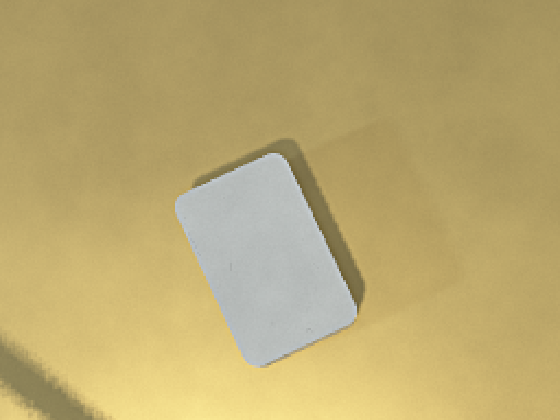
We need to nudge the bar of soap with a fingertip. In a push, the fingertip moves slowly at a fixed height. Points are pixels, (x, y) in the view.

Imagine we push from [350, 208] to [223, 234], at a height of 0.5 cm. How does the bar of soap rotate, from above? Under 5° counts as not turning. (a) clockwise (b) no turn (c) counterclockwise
c
